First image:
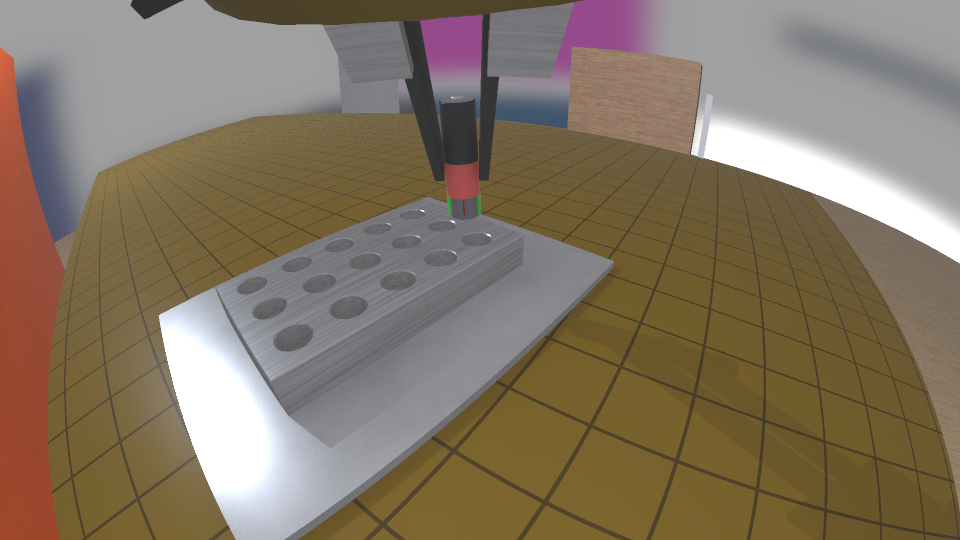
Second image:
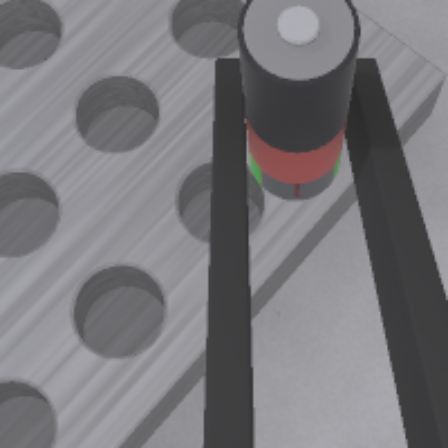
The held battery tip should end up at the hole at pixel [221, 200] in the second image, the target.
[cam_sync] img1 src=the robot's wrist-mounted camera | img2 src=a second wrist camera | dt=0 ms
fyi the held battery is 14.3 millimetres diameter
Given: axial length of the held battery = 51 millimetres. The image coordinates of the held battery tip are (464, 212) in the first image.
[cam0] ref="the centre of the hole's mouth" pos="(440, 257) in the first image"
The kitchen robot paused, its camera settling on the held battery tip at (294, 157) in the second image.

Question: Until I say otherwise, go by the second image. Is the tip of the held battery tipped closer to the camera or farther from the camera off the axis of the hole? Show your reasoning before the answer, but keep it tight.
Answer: If it were straight, the held battery would be seen about 22° from end-on
It's seen about 17° from end-on
Its back end leans 22 - 17 = 5° closer to the camera, so its tip points farther from the camera
Answer: farther
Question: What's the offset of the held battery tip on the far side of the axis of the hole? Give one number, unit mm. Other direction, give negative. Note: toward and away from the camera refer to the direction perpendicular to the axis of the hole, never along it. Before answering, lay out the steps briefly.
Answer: The second image: tip at (294, 157), hole at (221, 200)
The first image: tip at (464, 212), hole at (440, 257)
Let g be the gap along the axis, d the offset away from the second image's camera, and s the offset to the right in the second image
s ≈ 11.9 mm
In the second image it looks 6.4 mm out along the axis: 0.34 g + 0.94 d - 0.09 s = 6.4
In the first image it looks 19.0 mm out along the axis: 0.87 g + 0.48 d - 0.08 s = 19.0
Solving: g = 23.2 mm, d = -0.4 mm
Answer: -0.4
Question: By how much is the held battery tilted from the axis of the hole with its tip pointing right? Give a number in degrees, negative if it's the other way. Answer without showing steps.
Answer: +2
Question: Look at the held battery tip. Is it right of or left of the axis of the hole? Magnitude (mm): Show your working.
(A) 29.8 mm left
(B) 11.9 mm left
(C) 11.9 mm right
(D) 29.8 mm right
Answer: Tip at (294, 157), hole at (221, 200)
Gap along the axis ≈ 23.1 mm
Pushed straight in, it lands at (288, 206)
Its miss has a component of 67.2 px right
Scale that way ≈ 5.63 px/mm
Offset = 67.2 / 5.63 = 11.9 mm
Answer: C
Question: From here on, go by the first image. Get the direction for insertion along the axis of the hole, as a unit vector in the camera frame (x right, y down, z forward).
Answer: [0.00, 0.85, 0.52]
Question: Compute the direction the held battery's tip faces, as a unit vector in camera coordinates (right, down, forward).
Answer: [0.04, 0.81, 0.59]
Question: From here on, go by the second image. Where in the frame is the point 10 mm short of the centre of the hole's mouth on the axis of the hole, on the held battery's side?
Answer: (220, 180)
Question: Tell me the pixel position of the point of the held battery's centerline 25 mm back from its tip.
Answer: (296, 102)
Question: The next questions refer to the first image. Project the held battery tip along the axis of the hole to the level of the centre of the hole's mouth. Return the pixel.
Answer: (465, 258)
